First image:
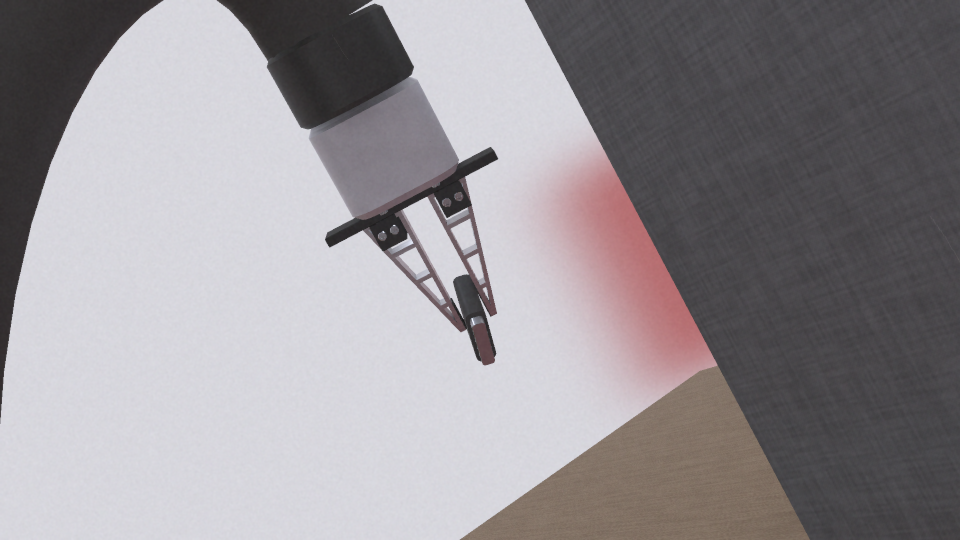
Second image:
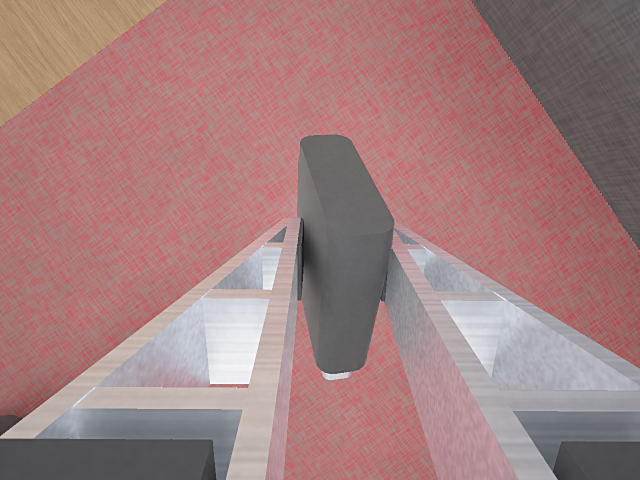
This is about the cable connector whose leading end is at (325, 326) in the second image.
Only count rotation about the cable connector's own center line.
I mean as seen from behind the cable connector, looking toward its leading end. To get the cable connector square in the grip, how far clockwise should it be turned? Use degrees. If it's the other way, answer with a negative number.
11
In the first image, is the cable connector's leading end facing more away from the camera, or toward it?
toward
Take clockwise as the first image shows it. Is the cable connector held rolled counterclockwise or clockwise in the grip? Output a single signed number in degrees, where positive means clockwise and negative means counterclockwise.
11
